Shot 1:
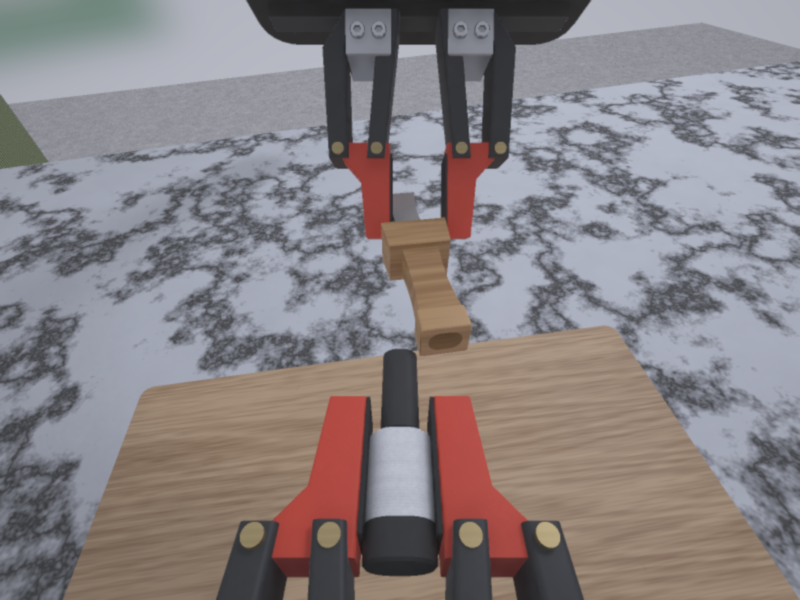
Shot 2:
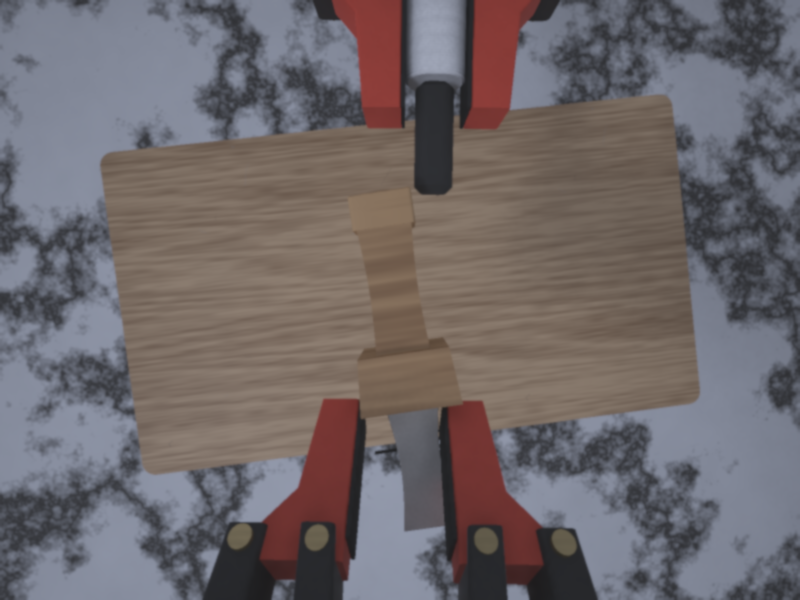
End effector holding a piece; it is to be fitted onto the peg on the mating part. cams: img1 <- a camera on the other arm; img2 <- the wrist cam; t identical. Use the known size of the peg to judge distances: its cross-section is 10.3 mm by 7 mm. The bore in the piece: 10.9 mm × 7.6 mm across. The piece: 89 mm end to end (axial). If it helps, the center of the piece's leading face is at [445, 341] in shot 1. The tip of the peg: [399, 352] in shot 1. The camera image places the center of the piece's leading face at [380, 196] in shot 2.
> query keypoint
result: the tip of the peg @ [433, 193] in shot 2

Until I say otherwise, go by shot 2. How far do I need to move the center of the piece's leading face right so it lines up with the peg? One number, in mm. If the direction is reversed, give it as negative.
14.0
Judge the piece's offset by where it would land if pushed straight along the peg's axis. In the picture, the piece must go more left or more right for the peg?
More right
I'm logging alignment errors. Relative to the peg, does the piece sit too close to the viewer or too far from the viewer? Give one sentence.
It sits too close to the viewer.
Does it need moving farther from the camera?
Yes.
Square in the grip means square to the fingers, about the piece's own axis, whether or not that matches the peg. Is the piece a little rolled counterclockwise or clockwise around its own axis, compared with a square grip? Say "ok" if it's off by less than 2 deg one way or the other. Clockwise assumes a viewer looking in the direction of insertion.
ok
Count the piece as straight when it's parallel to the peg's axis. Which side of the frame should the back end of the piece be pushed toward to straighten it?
Left
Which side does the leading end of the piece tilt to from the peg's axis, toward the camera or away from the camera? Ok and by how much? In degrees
Away, 1 deg
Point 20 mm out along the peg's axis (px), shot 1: [399, 307]
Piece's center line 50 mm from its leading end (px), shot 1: [414, 246]
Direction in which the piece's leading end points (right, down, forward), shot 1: [0.16, 0.68, -0.71]
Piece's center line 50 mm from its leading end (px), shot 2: [408, 384]
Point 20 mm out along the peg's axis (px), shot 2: [431, 268]
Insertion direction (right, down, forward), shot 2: [0.01, -1.00, -0.07]
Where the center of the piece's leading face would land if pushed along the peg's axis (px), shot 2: [380, 190]
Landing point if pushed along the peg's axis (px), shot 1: [445, 344]
